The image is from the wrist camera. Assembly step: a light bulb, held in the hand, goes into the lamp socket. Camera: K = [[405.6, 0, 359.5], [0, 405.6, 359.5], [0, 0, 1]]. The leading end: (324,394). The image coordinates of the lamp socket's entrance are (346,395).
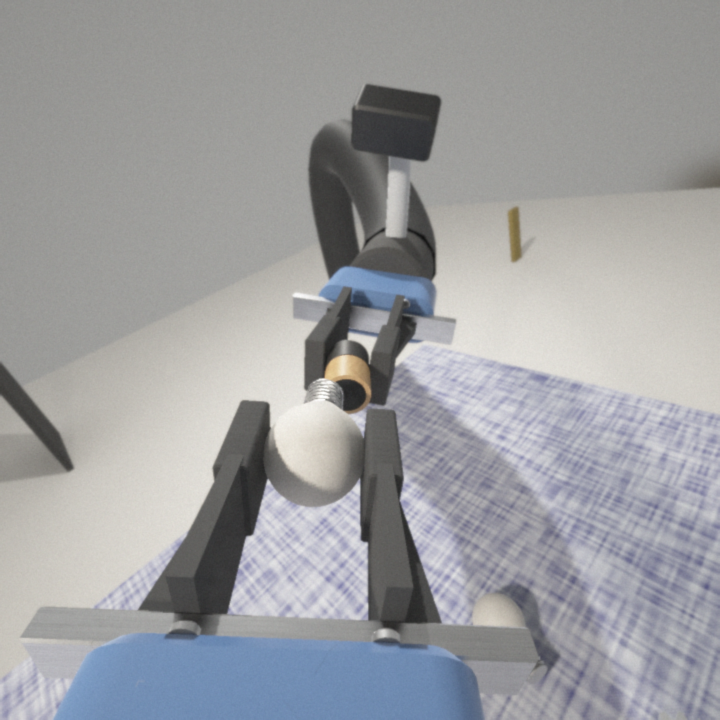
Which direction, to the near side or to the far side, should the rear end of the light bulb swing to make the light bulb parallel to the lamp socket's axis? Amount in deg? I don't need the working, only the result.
Far side, 1.0°

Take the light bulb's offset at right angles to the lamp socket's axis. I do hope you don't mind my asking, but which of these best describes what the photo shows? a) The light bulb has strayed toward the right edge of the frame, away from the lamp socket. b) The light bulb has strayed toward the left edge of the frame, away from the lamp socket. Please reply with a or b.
b

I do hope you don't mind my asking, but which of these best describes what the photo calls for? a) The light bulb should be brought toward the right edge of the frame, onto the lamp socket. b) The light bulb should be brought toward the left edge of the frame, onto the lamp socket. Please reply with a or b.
a

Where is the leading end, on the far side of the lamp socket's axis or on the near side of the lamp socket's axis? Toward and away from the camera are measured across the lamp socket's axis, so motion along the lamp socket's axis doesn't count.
Near side

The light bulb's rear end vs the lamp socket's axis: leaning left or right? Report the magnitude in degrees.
Left, 1.2°

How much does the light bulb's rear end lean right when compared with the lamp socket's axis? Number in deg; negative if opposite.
-1.2

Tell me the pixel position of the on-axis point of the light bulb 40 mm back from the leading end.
(311,473)

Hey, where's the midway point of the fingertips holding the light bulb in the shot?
(317,437)

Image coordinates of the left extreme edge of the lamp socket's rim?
(327,393)

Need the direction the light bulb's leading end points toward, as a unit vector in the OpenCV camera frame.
[0.02, -0.48, 0.88]

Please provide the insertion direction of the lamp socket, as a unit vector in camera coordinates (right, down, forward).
[0.00, -0.50, 0.87]

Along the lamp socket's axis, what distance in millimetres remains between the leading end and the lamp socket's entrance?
5.2 mm

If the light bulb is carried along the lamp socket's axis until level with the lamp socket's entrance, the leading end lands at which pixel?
(325,386)

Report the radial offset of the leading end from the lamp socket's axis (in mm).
8.8 mm
